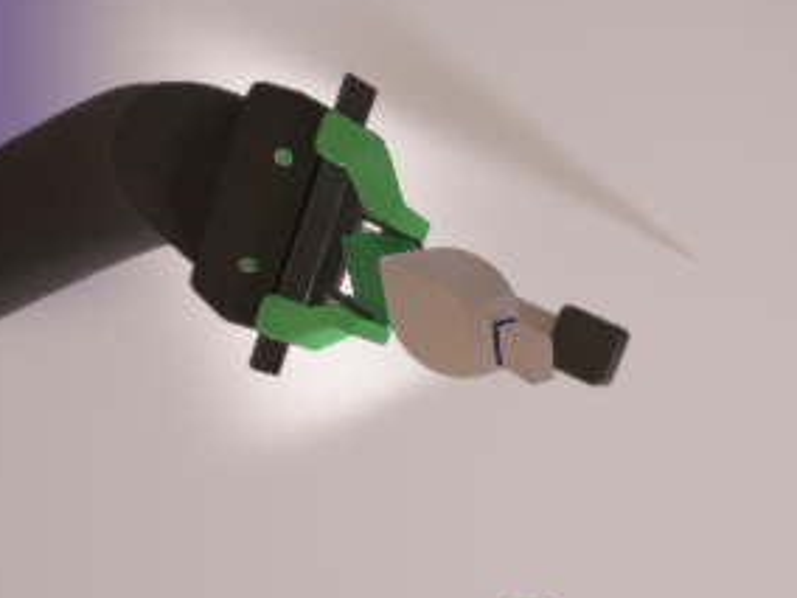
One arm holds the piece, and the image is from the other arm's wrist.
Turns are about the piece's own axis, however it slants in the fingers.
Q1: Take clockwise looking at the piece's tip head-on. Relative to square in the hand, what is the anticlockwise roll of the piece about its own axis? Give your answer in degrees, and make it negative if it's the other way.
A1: 31
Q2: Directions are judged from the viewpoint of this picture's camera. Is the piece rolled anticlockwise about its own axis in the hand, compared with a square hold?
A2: Yes
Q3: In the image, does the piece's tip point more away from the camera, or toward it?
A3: Toward
